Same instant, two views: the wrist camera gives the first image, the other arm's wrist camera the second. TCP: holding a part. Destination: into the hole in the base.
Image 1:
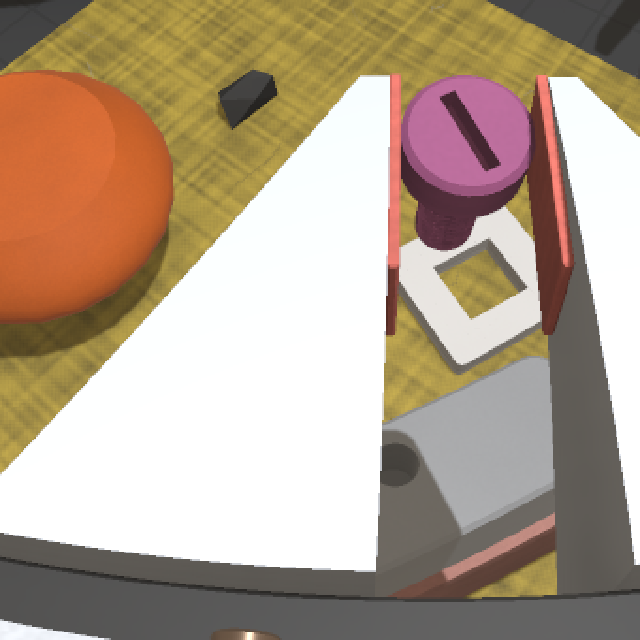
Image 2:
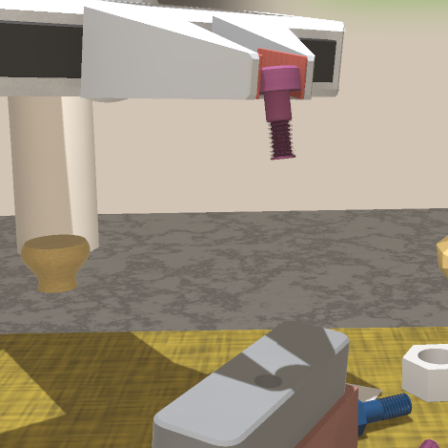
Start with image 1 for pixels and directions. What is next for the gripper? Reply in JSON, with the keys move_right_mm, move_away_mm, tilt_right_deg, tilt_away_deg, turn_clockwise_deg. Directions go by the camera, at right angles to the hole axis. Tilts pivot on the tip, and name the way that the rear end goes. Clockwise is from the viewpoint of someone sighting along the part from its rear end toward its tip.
{"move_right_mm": -3.7, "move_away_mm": -4.4, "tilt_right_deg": -4, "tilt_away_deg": 14, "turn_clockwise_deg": 0}

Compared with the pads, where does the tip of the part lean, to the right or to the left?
left
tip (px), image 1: [443, 225]
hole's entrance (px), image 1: [395, 464]
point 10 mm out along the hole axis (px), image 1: [397, 444]
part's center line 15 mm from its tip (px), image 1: [456, 177]
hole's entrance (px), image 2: [268, 381]
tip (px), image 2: [283, 158]
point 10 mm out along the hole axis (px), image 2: [270, 352]
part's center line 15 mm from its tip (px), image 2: [278, 108]
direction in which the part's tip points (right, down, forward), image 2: [0.10, 0.99, 0.02]
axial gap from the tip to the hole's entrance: 74.3 mm
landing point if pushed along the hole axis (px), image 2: [265, 389]
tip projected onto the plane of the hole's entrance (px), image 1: [416, 446]
